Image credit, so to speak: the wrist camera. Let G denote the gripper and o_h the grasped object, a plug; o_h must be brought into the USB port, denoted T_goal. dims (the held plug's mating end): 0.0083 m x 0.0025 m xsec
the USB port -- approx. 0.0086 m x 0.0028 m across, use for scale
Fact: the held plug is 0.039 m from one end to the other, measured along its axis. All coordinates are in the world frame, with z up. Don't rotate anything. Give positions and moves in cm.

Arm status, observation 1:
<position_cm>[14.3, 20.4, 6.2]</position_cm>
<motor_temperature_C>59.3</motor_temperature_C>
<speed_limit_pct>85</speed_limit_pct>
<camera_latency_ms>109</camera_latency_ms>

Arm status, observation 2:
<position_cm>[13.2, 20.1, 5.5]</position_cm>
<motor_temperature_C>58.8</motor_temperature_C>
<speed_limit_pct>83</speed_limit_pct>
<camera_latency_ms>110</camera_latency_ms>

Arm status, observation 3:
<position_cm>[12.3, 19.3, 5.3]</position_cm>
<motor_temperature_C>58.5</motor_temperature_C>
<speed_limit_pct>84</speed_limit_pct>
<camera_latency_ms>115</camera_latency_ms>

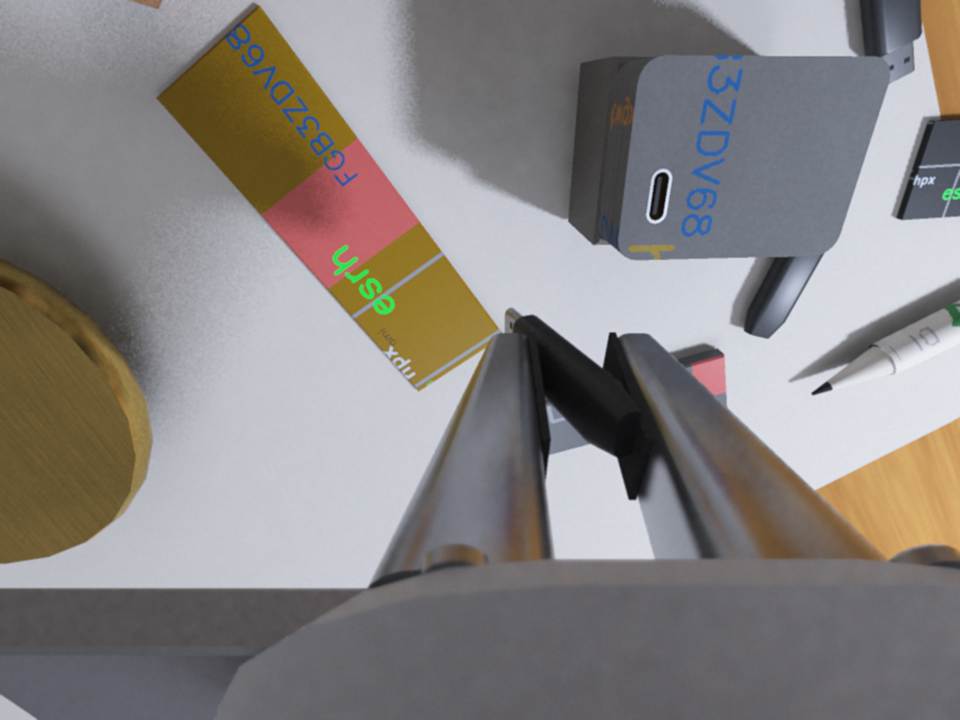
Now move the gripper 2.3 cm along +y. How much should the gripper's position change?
[0.0, 2.3, 0.0]
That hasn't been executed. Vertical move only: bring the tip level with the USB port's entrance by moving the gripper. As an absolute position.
[12.3, 19.3, 5.3]
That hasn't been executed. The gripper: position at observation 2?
[13.2, 20.1, 5.5]
